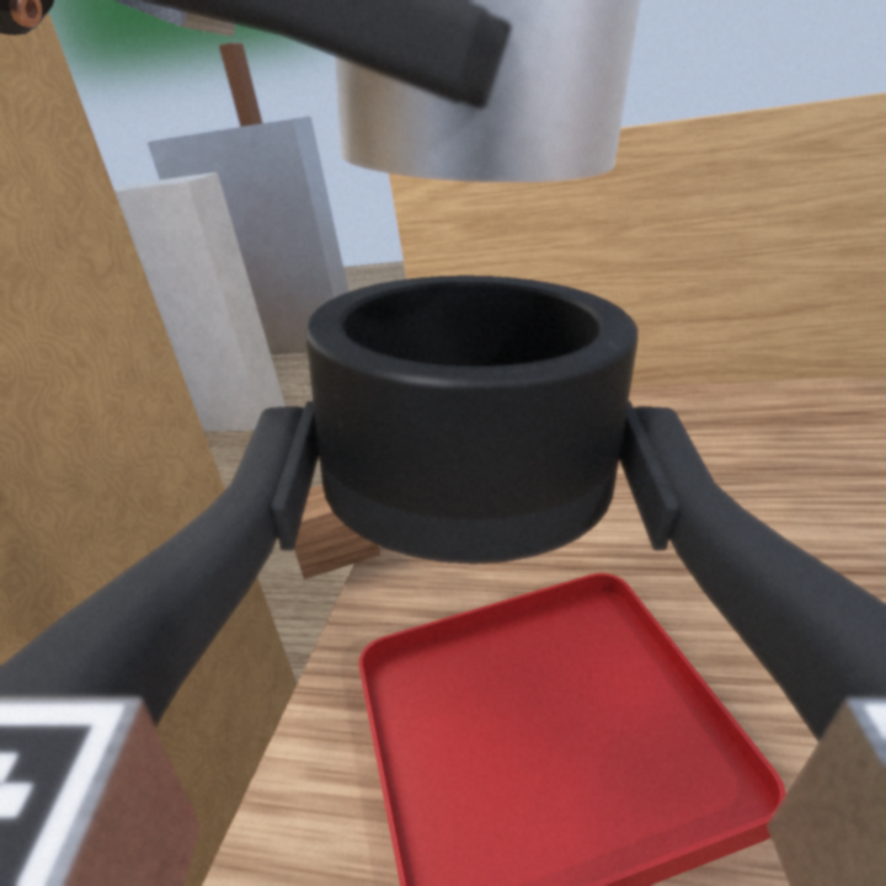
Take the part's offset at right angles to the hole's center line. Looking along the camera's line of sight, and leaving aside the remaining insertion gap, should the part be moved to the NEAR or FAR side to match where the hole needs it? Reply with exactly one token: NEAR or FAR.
NEAR
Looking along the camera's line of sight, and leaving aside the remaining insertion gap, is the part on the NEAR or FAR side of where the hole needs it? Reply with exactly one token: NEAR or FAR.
FAR
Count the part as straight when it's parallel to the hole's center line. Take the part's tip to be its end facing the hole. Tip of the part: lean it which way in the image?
Right
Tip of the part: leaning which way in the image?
Left
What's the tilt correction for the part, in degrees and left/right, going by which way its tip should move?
2° right
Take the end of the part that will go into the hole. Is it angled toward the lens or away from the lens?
Away from the lens
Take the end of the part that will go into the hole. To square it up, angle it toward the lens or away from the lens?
Toward the lens
